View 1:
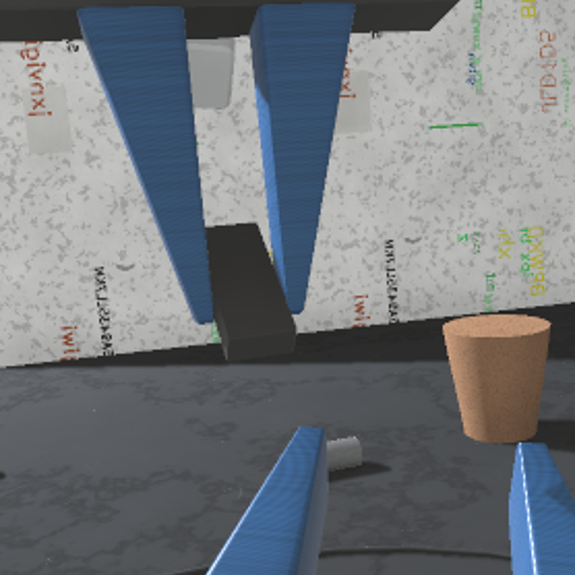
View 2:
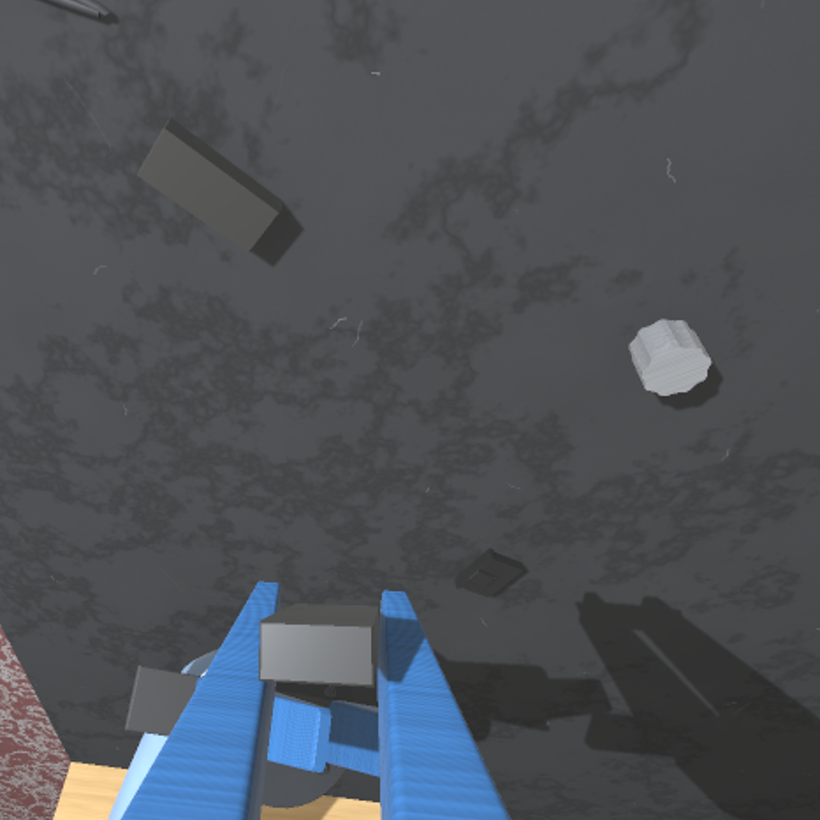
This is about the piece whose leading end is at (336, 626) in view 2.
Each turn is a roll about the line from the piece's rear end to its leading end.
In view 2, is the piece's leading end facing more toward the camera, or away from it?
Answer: Away
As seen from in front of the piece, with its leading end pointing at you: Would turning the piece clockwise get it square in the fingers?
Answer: No
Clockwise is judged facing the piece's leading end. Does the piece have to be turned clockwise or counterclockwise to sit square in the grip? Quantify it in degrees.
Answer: Counterclockwise, 3°
